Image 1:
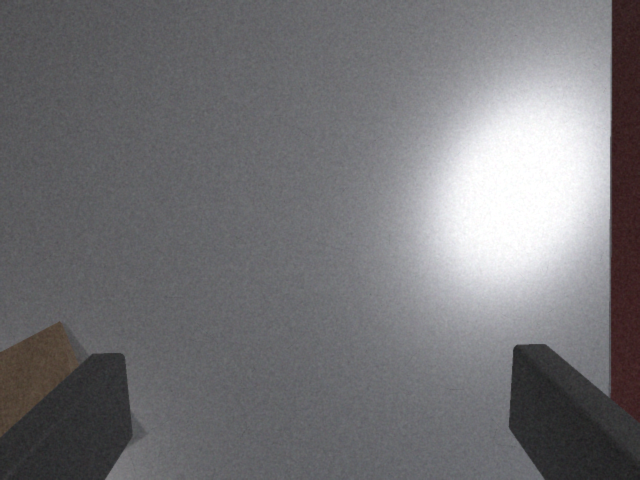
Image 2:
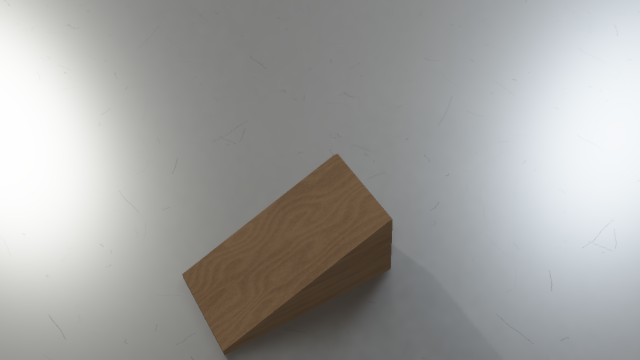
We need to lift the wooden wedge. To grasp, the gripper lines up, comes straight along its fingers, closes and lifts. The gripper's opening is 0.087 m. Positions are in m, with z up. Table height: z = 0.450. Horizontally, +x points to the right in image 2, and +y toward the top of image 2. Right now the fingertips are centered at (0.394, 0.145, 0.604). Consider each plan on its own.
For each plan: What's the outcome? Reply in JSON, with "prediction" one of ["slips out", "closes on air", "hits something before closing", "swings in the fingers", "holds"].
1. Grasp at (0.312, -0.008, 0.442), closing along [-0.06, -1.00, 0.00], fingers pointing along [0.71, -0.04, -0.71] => {"prediction": "hits something before closing"}
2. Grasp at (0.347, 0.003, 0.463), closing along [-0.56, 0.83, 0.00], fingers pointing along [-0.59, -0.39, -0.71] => {"prediction": "holds"}
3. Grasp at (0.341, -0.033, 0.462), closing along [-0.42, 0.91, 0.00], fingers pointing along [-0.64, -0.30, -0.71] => {"prediction": "hits something before closing"}
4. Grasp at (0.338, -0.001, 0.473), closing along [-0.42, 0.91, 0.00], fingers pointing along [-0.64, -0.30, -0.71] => {"prediction": "holds"}
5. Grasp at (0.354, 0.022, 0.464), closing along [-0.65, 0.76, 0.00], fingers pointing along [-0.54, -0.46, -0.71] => {"prediction": "holds"}
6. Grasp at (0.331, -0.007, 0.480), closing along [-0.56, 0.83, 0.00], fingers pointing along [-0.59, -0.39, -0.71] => {"prediction": "closes on air"}
